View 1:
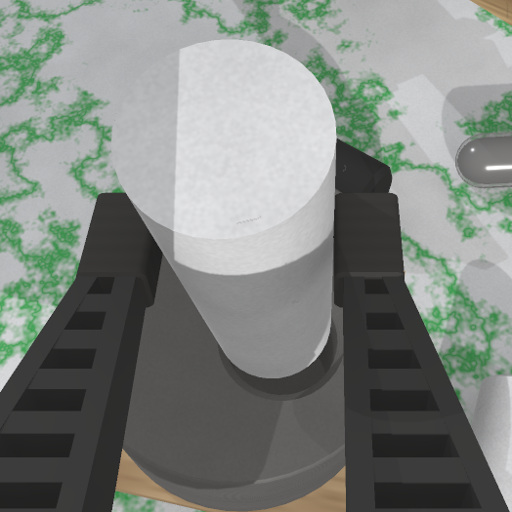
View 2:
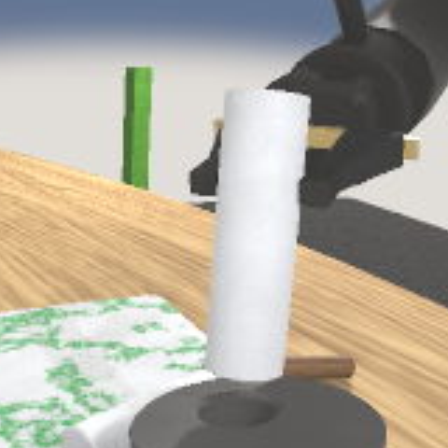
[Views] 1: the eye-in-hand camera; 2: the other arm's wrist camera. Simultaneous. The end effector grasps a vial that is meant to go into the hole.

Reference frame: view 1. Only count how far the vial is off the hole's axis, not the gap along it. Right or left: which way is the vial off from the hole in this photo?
It's off to the left.
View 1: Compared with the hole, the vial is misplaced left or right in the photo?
Left
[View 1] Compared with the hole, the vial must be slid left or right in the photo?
Right
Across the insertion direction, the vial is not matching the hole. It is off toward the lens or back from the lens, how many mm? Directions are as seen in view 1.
Toward the lens, 1 mm.
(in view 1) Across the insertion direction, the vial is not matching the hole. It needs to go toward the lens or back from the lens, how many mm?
Back from the lens, 1 mm.
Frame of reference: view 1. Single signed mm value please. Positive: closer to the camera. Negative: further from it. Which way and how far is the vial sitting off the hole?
1
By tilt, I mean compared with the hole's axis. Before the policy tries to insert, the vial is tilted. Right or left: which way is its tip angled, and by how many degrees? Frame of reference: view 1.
Right, 4 degrees
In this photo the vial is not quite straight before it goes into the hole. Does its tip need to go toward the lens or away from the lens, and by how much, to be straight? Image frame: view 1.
Toward the lens, 6°
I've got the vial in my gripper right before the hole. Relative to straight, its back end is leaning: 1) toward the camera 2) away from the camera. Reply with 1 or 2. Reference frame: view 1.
1
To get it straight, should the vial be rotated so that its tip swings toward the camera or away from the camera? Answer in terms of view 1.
Toward the camera
